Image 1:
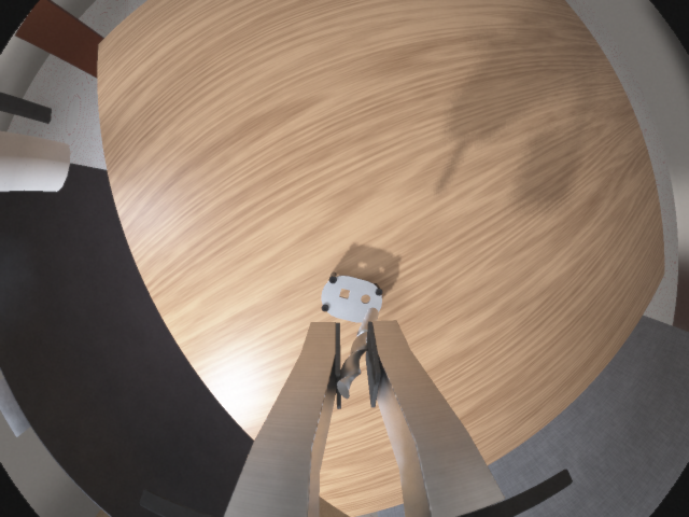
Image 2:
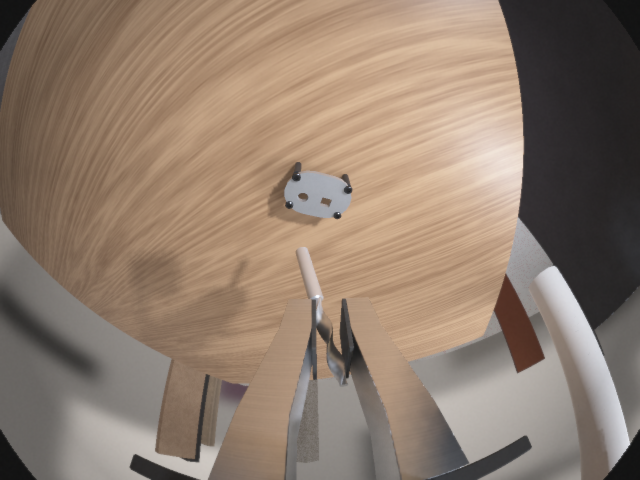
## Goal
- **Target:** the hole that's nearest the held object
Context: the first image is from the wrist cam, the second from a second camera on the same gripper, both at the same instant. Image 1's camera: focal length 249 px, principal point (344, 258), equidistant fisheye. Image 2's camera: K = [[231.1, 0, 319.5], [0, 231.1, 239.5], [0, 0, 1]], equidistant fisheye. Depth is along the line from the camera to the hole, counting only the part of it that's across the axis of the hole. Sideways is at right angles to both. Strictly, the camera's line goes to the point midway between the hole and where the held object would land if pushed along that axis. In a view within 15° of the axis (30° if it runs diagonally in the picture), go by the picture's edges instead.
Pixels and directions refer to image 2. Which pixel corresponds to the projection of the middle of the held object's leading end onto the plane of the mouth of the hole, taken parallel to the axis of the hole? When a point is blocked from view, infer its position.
(304, 203)

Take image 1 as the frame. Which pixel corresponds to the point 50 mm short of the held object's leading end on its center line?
(357, 354)

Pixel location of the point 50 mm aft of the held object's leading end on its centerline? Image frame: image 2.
(326, 333)

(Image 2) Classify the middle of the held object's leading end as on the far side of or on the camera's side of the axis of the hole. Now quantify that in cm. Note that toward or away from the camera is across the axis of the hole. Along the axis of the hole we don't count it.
far side, 0.51 cm

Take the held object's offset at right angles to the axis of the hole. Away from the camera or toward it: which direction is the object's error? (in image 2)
Away from the camera.

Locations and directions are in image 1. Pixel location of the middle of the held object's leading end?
(372, 313)

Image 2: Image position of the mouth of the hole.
(302, 197)

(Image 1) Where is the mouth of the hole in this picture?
(365, 299)

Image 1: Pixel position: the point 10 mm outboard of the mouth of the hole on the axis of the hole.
(367, 303)

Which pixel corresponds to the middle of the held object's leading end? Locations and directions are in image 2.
(301, 250)

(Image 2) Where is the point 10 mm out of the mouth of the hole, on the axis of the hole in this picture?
(302, 205)

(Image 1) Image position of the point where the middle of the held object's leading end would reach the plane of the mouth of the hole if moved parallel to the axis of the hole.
(365, 292)

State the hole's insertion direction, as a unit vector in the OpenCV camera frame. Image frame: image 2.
[-0.02, -0.69, 0.73]
